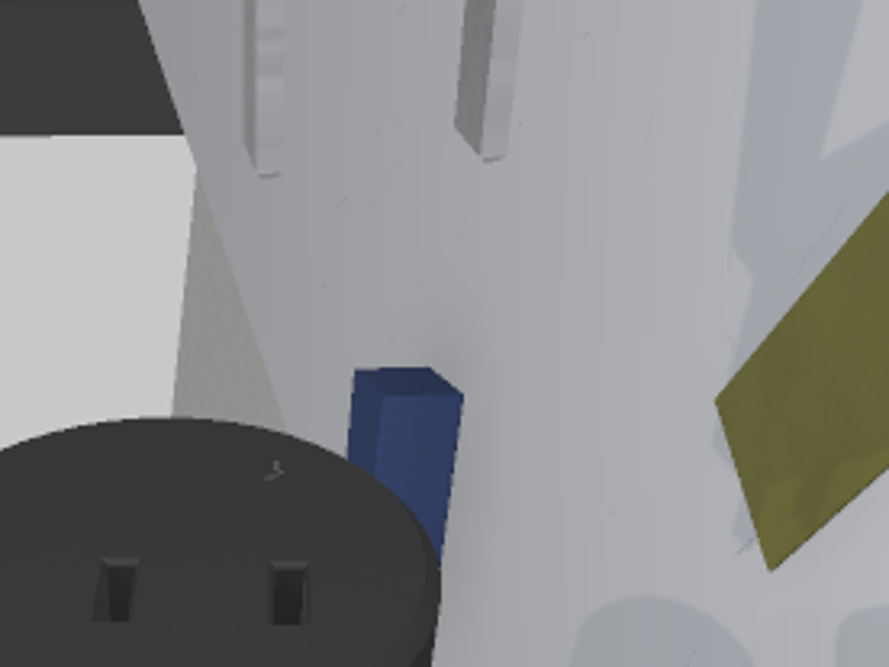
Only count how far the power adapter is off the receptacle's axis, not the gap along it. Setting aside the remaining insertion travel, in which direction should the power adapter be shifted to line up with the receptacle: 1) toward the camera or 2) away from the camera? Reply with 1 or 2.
1
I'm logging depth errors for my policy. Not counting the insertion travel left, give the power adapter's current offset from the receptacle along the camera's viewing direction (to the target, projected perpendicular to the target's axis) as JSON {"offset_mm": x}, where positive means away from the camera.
{"offset_mm": 2}
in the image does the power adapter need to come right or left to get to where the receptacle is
left
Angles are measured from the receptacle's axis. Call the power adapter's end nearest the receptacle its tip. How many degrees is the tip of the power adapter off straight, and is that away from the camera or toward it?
3.7°, toward the camera
